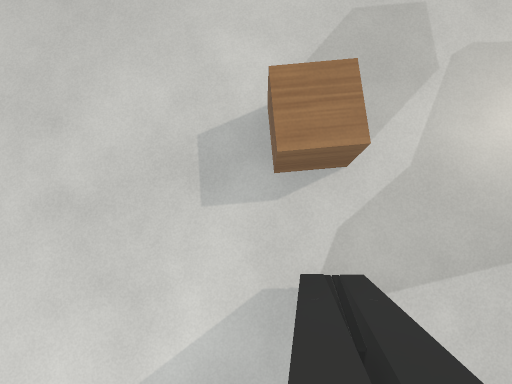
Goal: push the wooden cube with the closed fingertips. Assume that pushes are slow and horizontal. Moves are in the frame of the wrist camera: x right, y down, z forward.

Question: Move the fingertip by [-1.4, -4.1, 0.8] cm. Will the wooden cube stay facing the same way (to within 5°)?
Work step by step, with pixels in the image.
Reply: The push goes from [329, 292] to [281, 159].
In the image, it goes mostly up.
The center of mass is at [311, 121]. Projected to the push's height, it's at [308, 128].
The push's line passes left of the center of mass.
Pushing up, left of the center of mass, turns it clockwise.
Answer: No.

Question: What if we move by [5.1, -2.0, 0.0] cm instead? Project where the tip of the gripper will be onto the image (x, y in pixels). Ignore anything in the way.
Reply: [496, 225]

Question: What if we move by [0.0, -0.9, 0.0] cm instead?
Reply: [329, 264]

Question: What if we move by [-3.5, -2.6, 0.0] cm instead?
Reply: [213, 208]

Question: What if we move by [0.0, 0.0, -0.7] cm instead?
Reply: [334, 300]

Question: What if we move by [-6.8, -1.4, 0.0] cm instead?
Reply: [105, 247]

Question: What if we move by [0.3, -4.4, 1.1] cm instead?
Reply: [329, 152]
